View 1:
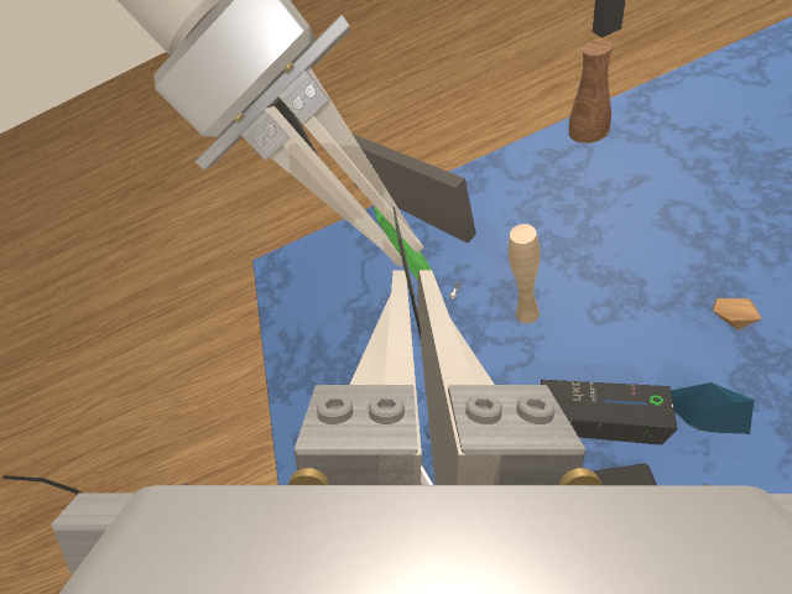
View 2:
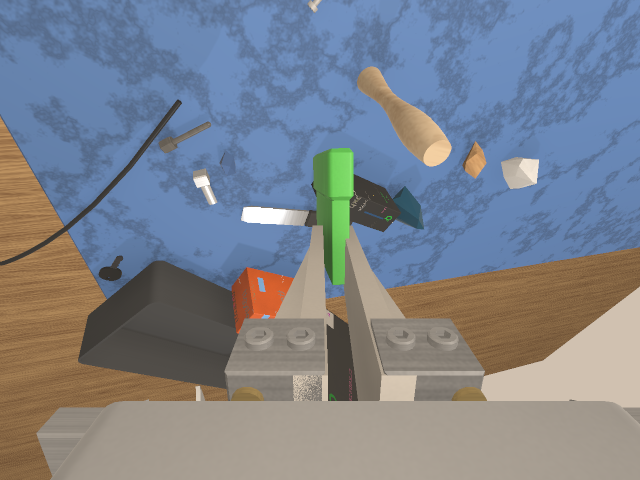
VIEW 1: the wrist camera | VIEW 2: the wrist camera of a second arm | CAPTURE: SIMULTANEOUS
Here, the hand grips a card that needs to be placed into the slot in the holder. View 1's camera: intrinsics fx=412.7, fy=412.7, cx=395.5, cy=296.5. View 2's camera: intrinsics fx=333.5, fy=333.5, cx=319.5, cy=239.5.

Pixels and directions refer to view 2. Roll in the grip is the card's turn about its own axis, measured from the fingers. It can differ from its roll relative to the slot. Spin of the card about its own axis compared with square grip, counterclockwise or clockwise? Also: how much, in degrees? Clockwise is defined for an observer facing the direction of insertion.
counterclockwise, 13°
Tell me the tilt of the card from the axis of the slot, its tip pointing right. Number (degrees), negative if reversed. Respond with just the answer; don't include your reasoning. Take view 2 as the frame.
0
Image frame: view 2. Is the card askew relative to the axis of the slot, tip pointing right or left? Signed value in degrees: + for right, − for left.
0
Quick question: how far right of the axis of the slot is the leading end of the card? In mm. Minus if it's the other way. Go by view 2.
1.8
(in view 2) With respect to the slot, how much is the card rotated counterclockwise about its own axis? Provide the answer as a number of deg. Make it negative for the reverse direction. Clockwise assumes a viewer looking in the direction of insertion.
-21
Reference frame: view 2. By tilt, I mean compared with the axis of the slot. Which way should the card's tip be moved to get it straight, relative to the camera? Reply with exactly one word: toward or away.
toward
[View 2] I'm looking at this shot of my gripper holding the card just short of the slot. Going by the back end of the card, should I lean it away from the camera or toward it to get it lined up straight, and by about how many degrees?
Away from the camera, 2°
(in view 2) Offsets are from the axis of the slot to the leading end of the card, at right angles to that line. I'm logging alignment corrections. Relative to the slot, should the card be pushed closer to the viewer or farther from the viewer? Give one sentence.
It should be pushed farther from the viewer.
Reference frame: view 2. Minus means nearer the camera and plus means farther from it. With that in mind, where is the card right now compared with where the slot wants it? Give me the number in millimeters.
-8.9 mm
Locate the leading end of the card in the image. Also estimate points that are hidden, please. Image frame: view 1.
(404, 255)
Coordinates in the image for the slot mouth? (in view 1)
(409, 258)
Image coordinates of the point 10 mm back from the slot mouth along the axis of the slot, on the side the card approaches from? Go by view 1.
(411, 263)
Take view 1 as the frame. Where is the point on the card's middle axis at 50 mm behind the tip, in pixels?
(409, 282)
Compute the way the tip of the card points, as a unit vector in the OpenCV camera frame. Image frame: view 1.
[-0.02, -0.33, 0.95]
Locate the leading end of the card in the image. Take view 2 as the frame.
(334, 314)
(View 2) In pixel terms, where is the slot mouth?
(330, 264)
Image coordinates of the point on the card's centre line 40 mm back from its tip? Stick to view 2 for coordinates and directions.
(334, 387)
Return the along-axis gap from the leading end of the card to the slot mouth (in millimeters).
23.1 mm
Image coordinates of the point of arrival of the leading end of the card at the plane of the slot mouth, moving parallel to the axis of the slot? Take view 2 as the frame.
(334, 270)
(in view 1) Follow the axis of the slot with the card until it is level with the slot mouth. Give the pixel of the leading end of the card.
(402, 246)
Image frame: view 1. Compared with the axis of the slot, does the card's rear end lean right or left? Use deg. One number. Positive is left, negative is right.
1
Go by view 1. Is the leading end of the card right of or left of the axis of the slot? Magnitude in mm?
left, 4.6 mm
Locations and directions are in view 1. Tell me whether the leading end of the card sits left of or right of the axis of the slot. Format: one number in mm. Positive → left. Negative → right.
4.6
